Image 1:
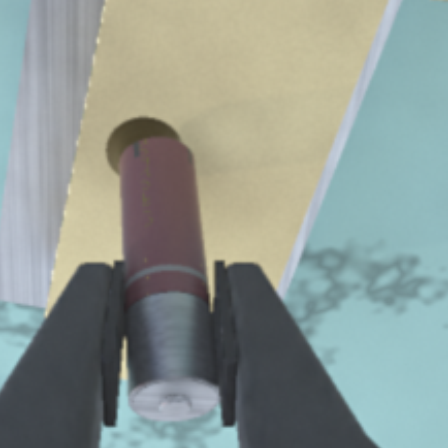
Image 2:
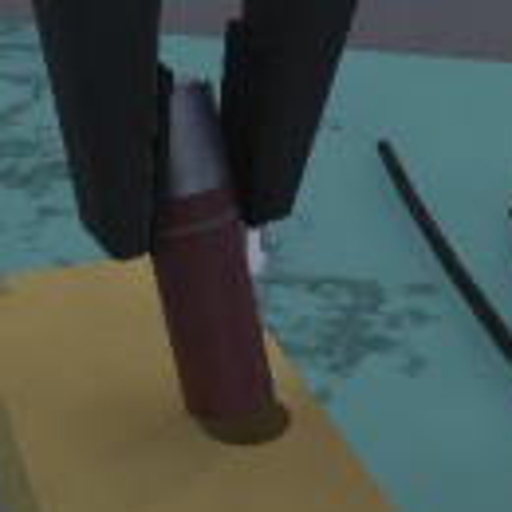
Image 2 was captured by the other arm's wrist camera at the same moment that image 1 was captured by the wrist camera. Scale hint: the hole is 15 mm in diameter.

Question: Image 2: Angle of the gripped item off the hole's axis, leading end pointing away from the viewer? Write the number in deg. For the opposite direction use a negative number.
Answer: -12
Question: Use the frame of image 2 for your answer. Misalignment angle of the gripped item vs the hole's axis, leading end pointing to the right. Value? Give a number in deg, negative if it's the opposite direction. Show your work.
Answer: Leading end at (230, 402)
30 mm back along its center line: (190, 218)
If it were straight, that would be at (230, 228)
The difference has a component of 41.1 px to the left
At about 6.87 px/mm, that's 41.1 / 6.87 = 6.0 mm
Its rear end leans asin(6.0 / 30) = 12° that way, so its leading end points to the right
Answer: 12
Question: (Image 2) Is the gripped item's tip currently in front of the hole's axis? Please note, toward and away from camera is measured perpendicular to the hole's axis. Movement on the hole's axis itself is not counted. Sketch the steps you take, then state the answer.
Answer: Image 2: leading end at (230, 402), hole at (244, 418)
Image 1: leading end at (156, 162), hole at (144, 151)
Let g be the gap along the axis, d the offset away from image 2's camera, and s the offset to the right in image 2
s ≈ -2.1 mm
In image 2 it looks 2.5 mm out along the axis: 0.82 g + 0.57 d = 2.5
In image 1 it looks 2.4 mm across the axis (right is positive): -0.48 d - 0.88 s = 2.4
Solving: g = 3.8 mm, d = -1.1 mm
Answer: yes
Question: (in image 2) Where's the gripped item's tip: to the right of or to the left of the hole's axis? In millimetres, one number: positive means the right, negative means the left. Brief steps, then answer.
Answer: Leading end at (230, 402), hole at (244, 418)
Gap along the axis ≈ 3.7 mm
Pushed straight in, it lands at (230, 422)
Its miss has a component of 13.5 px to the left
Scale that way ≈ 6.35 px/mm
Offset = 13.5 / 6.35 = 2.1 mm
Answer: -2.1
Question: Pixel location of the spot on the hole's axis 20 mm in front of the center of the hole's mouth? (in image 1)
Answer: (142, 209)
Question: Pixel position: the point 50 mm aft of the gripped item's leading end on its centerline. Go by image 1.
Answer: (174, 401)
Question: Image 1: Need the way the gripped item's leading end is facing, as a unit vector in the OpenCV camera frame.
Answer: [-0.06, -0.77, 0.63]
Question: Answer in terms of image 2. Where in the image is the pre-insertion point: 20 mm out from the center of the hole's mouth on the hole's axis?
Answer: (245, 308)
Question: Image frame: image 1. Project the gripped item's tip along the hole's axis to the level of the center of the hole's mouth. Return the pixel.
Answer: (157, 152)
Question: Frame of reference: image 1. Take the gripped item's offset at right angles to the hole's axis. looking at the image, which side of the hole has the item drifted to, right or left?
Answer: right
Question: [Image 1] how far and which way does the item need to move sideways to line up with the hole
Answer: 2.4 mm left
